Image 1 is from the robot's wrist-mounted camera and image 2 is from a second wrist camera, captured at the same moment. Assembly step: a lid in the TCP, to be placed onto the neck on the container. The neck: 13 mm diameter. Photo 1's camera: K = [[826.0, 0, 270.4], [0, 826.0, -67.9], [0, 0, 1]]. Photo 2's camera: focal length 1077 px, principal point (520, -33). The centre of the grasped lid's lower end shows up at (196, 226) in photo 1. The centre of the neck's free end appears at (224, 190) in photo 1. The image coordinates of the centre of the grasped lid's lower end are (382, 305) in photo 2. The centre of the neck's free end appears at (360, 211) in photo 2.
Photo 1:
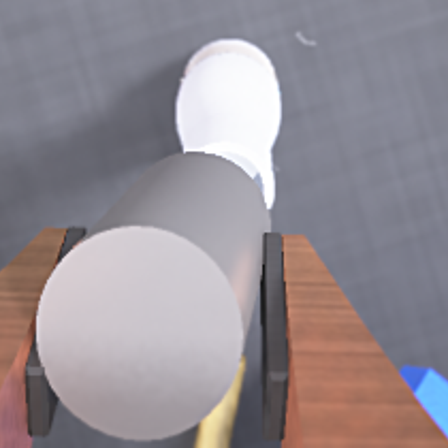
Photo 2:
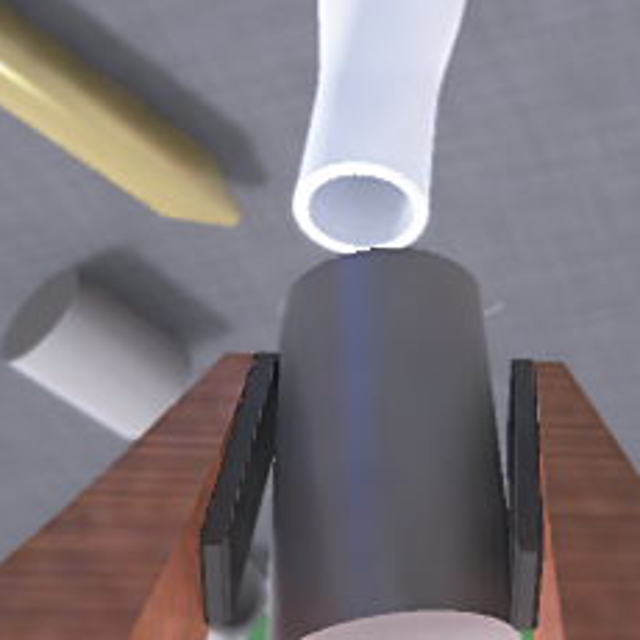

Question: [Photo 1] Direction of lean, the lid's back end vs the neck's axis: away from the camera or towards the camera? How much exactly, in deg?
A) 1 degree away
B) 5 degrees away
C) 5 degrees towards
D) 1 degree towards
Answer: C

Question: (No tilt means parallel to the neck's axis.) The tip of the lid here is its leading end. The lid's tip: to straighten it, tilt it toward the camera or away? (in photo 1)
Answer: Toward, by 5°.

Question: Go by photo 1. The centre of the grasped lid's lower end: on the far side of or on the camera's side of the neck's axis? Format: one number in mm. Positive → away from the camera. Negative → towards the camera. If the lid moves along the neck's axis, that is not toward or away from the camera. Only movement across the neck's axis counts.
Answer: +0.3

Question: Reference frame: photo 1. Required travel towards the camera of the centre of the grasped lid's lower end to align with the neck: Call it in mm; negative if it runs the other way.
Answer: +0.3

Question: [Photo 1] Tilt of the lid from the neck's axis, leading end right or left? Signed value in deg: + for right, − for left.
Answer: +8

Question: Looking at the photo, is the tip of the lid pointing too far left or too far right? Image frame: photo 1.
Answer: It's pointing too far right.

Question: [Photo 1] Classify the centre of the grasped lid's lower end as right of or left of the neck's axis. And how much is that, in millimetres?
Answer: 3.2 mm left

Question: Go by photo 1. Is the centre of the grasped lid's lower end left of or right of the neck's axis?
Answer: Left
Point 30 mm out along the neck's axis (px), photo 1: (219, 304)
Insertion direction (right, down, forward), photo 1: [-0.04, -0.06, 1.00]
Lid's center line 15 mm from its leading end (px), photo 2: (388, 470)
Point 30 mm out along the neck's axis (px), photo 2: (316, 509)
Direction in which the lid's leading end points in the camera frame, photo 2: [-0.13, -0.64, 0.76]
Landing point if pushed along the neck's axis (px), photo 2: (392, 211)
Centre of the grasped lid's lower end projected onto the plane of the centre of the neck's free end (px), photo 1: (200, 191)
